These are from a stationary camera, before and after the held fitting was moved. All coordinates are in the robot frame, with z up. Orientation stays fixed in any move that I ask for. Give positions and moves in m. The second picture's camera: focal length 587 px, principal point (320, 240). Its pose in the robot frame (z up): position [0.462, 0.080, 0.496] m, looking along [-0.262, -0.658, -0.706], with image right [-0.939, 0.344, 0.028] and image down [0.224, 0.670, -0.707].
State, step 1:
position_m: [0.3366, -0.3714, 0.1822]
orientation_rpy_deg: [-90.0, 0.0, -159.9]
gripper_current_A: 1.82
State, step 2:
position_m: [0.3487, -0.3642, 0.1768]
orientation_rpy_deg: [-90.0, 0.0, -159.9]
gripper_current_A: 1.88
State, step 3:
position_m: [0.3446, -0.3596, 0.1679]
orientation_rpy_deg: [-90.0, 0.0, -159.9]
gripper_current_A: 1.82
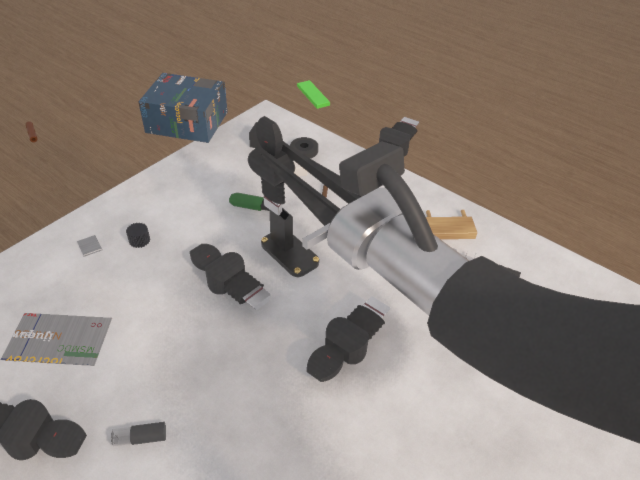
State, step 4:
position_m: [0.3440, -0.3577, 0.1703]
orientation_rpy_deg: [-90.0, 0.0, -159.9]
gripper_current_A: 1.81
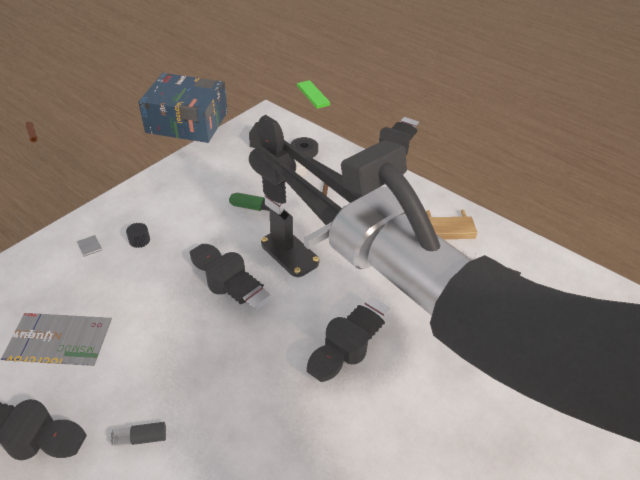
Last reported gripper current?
1.81 A
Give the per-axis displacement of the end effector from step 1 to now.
[0.0074, 0.0137, -0.0119]
